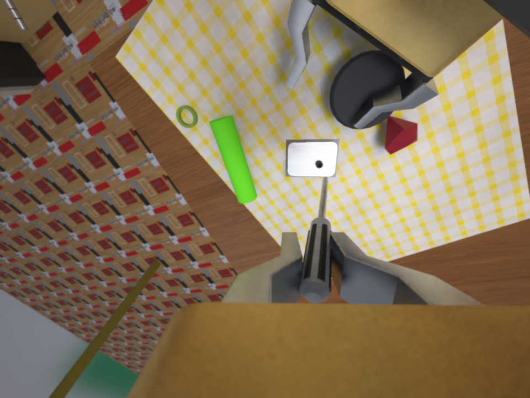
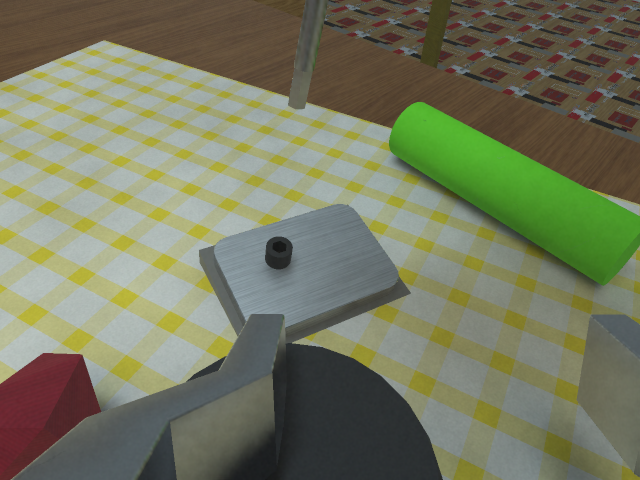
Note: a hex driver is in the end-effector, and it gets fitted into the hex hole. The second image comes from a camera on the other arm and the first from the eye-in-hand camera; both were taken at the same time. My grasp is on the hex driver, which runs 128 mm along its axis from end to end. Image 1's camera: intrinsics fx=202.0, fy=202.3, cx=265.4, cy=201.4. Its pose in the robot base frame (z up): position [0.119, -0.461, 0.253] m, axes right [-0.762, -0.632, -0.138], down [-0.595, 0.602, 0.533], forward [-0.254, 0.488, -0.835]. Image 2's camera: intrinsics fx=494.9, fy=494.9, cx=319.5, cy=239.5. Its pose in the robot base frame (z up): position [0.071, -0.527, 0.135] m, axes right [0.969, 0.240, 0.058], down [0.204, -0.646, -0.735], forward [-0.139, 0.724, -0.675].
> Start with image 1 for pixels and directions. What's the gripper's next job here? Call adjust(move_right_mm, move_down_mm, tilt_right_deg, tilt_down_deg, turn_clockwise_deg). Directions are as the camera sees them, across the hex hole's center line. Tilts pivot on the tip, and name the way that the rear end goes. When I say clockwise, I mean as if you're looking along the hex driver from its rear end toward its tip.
adjust(-0.1, 0.0, 8, -7, 0)
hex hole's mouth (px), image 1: (319, 165)
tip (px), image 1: (325, 178)
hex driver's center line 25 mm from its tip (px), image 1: (324, 189)
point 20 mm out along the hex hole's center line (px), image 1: (321, 168)
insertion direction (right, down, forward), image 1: [0.14, -0.38, 0.91]
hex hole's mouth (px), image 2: (279, 246)
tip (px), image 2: (296, 105)
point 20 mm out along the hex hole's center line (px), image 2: (284, 207)
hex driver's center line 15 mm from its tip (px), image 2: (308, 46)
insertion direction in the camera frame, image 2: [-0.14, 0.62, 0.77]
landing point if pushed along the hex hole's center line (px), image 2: (279, 246)
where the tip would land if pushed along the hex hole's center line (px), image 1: (319, 165)
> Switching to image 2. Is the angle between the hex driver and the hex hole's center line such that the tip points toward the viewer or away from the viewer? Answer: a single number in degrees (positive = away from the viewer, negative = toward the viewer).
-10
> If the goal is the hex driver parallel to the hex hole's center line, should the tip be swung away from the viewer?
yes
